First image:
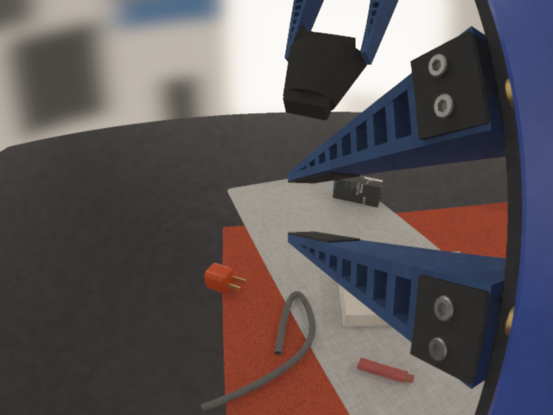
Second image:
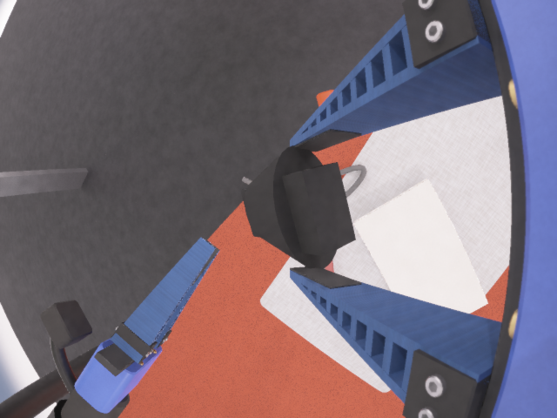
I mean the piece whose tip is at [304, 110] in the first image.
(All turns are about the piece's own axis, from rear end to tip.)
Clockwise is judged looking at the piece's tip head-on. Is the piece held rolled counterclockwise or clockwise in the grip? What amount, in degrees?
16.8° clockwise
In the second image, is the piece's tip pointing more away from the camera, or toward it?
Away
